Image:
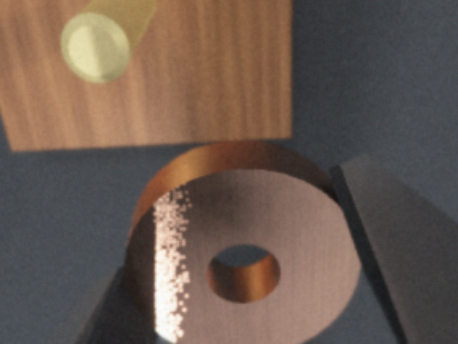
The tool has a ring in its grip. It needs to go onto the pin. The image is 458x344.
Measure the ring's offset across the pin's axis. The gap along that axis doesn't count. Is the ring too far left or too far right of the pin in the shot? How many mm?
Right, 35.4 mm
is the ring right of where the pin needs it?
yes
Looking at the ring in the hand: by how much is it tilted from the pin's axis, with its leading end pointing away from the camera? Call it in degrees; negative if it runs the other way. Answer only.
-2
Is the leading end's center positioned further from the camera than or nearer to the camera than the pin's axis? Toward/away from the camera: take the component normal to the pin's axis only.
Further
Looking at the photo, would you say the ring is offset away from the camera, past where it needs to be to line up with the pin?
Yes
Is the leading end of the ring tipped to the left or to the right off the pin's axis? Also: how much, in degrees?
1 degree left
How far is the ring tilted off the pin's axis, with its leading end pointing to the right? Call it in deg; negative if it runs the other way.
-1
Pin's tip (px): (93, 51)
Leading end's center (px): (241, 239)
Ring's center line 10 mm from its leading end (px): (243, 269)
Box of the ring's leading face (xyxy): [131, 139, 347, 319]
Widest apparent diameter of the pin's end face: 53 px
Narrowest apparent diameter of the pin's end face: 46 px
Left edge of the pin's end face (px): (68, 45)
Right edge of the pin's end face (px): (118, 57)
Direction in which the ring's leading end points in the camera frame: [-0.07, -0.59, 0.81]
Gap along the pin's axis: 19.6 mm
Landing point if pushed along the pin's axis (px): (238, 194)
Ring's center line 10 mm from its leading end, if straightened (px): (242, 268)
